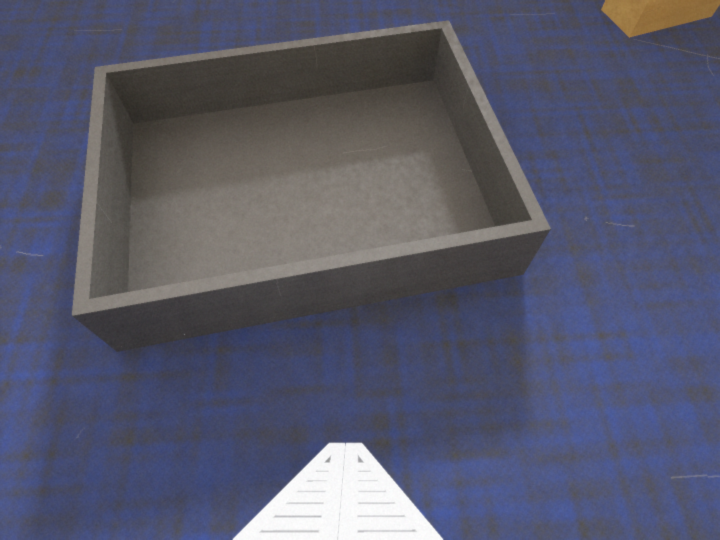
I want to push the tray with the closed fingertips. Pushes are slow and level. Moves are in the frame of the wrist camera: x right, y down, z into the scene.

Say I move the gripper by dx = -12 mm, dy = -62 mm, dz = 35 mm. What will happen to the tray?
It slides along with almost no turn.

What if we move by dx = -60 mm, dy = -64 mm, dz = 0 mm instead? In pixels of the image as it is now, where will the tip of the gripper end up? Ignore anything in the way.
(106, 204)

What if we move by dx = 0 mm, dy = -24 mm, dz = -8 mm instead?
(344, 369)

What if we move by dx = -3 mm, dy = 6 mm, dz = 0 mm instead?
(333, 484)
